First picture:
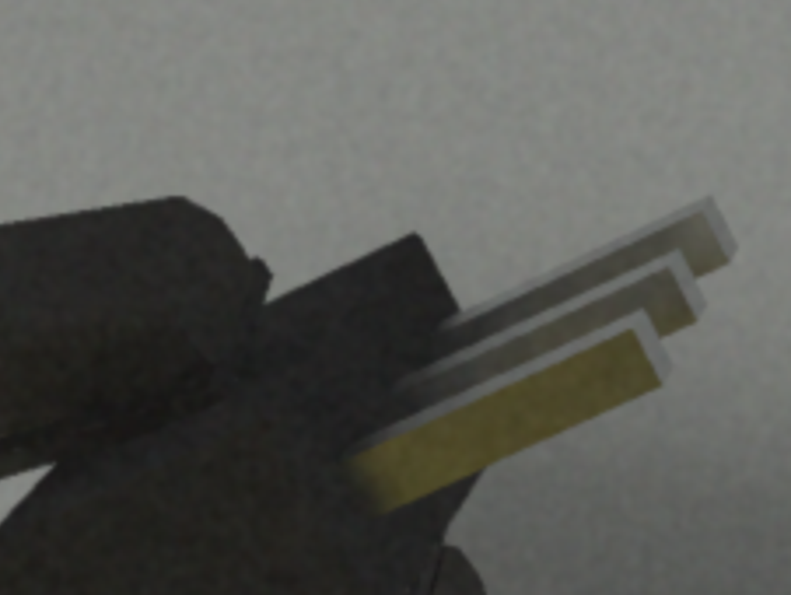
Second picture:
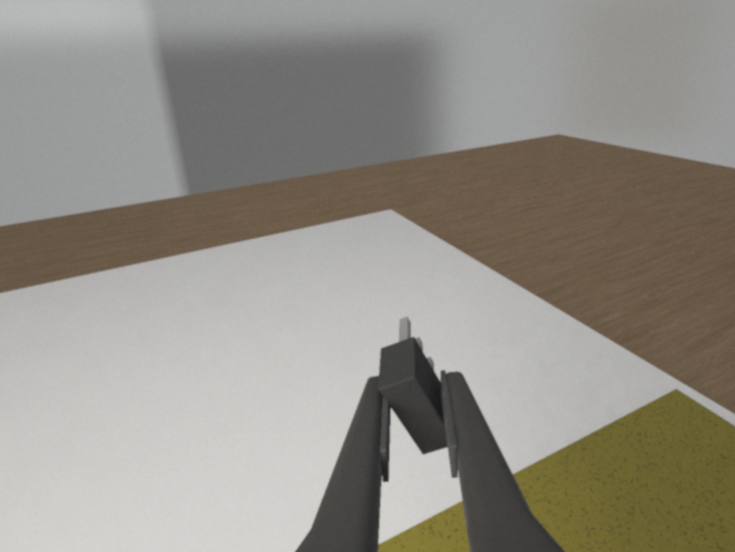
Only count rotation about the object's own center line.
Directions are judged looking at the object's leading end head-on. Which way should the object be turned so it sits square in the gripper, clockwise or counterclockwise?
counterclockwise
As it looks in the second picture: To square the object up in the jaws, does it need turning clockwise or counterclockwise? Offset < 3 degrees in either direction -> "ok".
clockwise
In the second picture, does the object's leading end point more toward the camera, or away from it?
away
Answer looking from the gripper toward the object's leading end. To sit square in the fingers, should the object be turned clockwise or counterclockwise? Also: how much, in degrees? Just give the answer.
22 degrees clockwise
